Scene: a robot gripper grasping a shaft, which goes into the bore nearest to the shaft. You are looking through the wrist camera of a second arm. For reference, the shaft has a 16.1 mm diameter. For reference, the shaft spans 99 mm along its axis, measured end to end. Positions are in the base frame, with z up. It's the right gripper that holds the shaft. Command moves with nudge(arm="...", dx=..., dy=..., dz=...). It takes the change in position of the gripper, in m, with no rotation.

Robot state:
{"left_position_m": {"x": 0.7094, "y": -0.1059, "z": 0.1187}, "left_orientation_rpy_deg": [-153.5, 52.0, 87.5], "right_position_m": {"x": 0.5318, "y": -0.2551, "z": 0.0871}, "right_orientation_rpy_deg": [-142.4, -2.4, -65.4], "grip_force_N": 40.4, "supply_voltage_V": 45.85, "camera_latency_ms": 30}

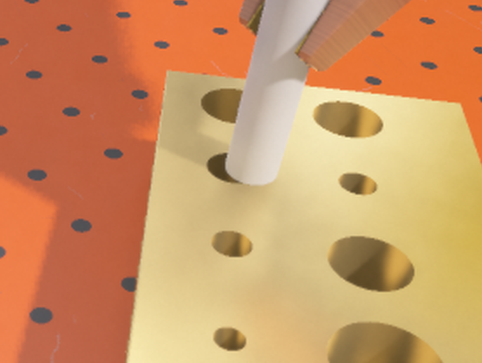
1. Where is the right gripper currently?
{"x": 0.5318, "y": -0.2551, "z": 0.0871}
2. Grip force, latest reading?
40.4 N
